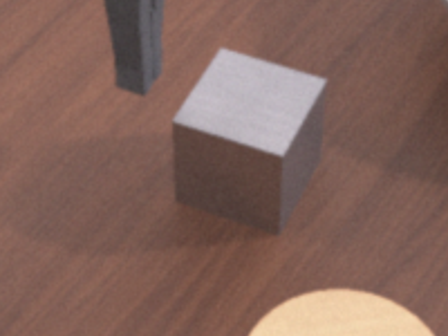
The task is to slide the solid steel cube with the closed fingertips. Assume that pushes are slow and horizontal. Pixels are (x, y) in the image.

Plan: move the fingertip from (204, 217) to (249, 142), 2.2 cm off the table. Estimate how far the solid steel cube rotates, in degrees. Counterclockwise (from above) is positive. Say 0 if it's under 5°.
0
